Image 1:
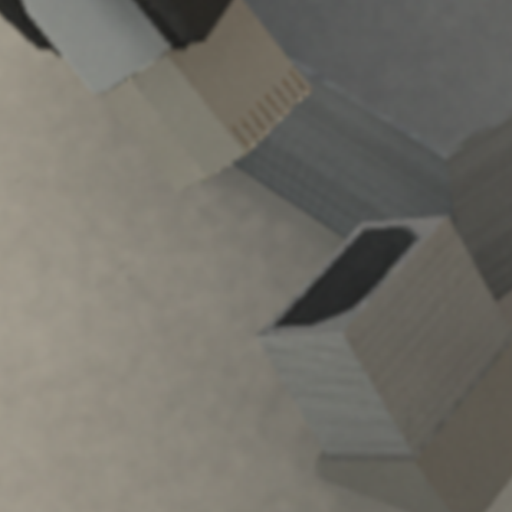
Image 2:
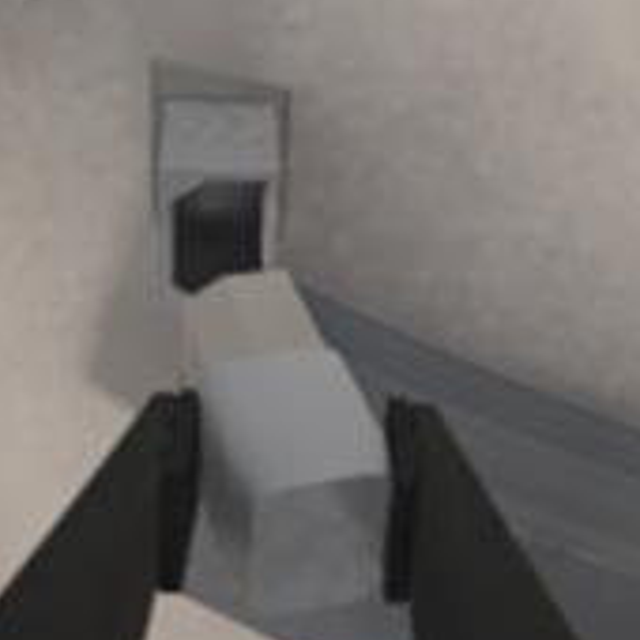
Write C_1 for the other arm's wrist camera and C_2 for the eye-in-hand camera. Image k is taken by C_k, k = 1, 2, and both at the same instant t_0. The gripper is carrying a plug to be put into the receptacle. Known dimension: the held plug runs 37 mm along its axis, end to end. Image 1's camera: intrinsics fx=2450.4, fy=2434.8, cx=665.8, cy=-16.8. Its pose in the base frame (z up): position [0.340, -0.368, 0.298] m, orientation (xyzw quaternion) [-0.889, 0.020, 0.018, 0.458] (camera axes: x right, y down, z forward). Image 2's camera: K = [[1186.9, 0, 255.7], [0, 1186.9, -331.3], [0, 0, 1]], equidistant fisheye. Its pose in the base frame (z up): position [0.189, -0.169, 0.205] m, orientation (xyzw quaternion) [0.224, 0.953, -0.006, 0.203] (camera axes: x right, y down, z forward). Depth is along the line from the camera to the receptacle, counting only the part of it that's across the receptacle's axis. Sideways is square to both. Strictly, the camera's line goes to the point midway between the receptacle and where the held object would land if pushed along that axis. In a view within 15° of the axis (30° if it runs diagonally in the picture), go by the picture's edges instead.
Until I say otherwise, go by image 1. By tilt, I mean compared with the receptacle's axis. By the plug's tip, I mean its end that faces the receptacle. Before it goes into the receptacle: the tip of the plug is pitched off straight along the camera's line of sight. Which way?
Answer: Toward the lens
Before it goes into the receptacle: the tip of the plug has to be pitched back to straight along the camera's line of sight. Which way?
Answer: Away from the lens
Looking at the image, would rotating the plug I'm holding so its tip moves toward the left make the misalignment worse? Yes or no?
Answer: No
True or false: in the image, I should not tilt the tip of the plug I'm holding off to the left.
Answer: False
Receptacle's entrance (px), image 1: (352, 275)
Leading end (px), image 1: (252, 134)
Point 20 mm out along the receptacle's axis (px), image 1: (286, 159)
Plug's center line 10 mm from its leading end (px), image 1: (207, 77)
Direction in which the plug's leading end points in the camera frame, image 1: [0.58, 0.79, 0.21]
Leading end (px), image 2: (232, 342)
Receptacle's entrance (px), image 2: (217, 244)
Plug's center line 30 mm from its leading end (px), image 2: (299, 502)
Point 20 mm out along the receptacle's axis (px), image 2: (216, 325)
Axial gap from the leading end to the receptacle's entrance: 25.2 mm
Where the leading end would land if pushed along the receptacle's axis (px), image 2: (231, 238)
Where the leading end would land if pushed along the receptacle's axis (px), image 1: (337, 281)
